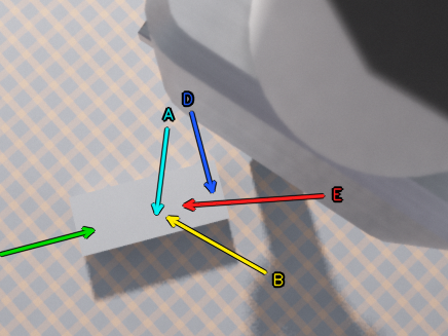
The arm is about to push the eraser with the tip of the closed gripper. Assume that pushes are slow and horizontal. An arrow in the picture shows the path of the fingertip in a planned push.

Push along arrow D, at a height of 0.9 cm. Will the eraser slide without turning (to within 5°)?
No.
